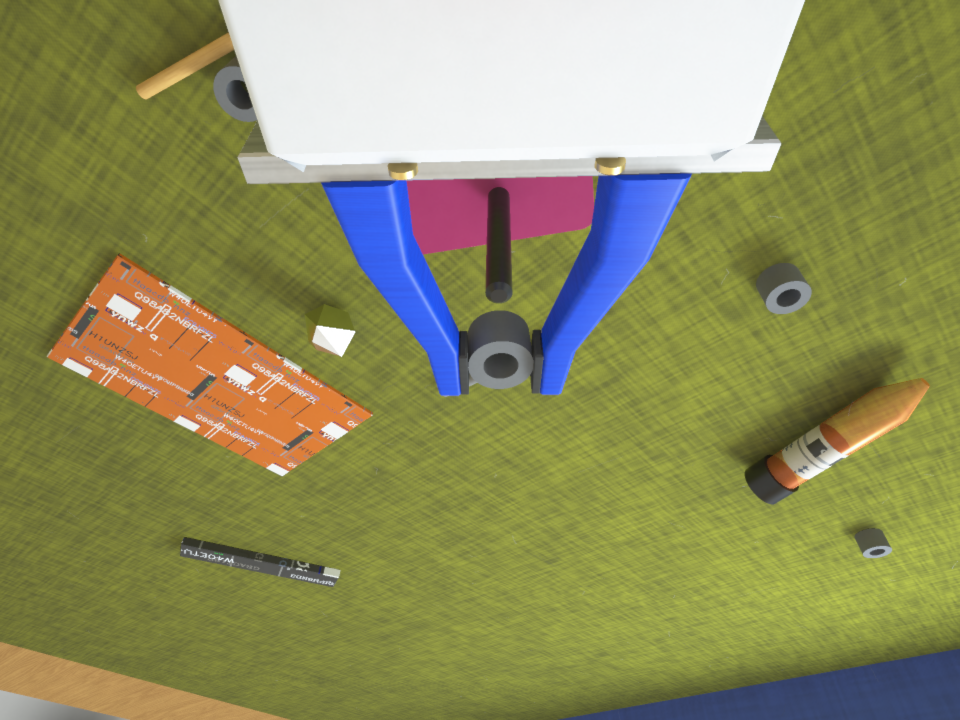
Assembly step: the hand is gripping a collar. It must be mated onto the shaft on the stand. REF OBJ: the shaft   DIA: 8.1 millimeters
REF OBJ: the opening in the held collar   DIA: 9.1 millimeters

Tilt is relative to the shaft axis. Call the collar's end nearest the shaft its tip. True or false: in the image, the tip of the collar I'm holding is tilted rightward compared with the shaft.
False
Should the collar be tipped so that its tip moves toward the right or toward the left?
Its tip should move toward the right.
